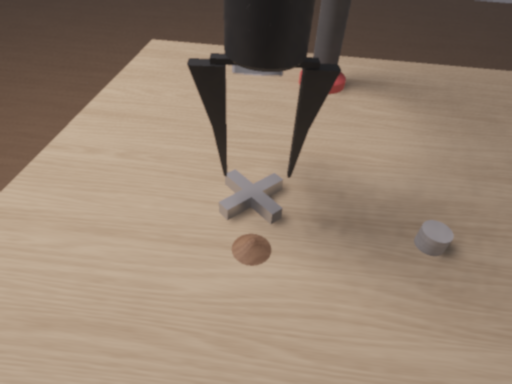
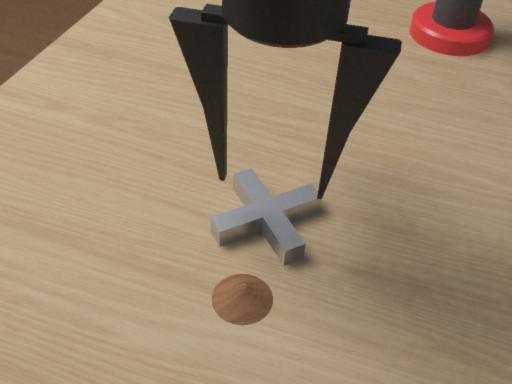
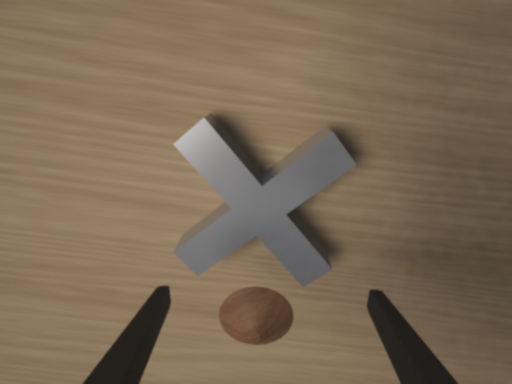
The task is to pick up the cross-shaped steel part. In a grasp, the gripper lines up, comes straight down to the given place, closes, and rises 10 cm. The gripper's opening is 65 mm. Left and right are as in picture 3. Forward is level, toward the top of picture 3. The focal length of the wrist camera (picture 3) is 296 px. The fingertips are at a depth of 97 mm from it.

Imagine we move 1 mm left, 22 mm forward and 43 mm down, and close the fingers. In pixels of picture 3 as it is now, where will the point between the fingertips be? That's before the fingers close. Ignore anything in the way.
(265, 189)

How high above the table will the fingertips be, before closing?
10 mm

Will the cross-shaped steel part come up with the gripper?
Yes.
